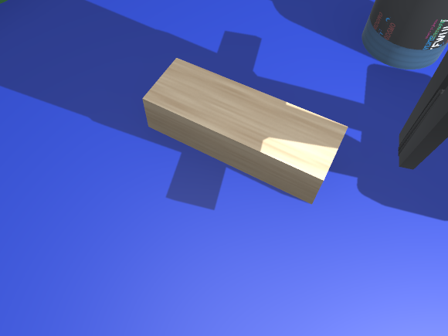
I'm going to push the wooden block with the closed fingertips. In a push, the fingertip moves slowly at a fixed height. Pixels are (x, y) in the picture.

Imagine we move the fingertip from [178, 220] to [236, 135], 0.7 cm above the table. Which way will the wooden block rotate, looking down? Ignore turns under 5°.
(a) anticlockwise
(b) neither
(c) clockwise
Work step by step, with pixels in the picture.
In the picture, it goes mostly up.
The center of mass is at [240, 126]. Projected to the push's height, it's at [239, 131].
The push's line passes through the center of mass.
Pushing up, through the center of mass, slides it with almost no turn.
Answer: b
